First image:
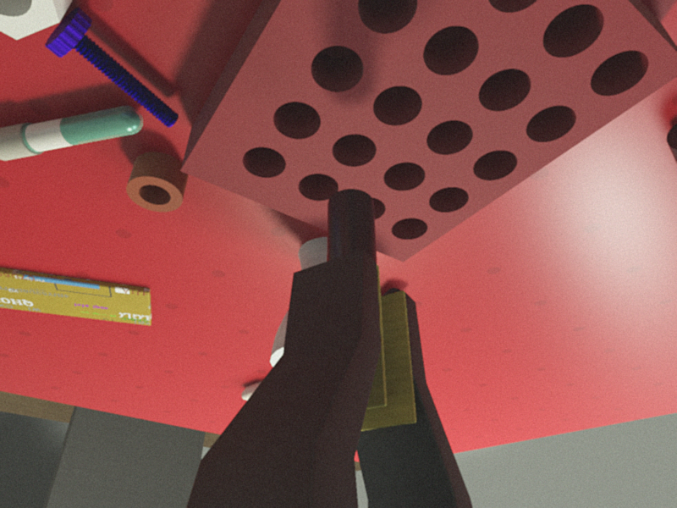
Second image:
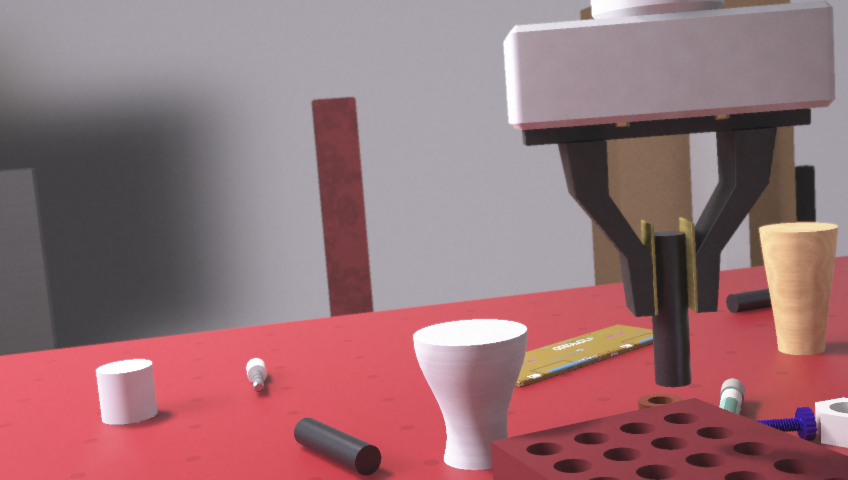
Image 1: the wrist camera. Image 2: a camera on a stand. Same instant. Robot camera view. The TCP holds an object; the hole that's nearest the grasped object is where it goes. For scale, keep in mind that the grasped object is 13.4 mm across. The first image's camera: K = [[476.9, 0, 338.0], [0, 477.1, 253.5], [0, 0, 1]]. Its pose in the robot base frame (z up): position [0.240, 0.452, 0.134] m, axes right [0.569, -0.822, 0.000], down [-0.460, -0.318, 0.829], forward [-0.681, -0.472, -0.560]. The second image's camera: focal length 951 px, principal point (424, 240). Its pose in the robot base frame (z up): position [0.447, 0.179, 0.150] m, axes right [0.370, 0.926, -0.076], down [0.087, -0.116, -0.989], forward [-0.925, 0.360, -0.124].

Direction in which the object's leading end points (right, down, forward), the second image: [0.08, 0.99, 0.12]
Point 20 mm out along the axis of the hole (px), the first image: (355, 198)
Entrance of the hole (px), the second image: (669, 443)
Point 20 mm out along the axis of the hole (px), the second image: (667, 392)
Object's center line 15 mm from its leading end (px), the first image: (351, 246)

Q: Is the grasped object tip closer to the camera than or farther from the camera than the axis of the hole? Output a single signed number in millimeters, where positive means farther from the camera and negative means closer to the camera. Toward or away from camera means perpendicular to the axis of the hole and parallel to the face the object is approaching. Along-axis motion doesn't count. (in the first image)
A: -2
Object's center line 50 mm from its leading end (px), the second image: (667, 251)
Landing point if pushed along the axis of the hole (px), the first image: (349, 146)
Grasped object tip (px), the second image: (673, 382)
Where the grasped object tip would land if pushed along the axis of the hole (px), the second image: (675, 442)
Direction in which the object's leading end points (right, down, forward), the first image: [0.00, -0.83, 0.56]
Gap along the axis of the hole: 24 mm

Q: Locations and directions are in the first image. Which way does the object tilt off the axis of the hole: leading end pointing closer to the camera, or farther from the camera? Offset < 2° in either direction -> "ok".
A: ok
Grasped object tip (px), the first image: (350, 204)
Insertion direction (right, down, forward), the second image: [0.08, 0.99, 0.12]
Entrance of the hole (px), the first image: (354, 150)

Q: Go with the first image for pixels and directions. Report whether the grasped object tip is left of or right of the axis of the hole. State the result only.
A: Left

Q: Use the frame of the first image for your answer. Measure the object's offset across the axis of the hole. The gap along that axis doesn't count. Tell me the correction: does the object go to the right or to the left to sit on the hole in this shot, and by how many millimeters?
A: To the right, 1 millimeter
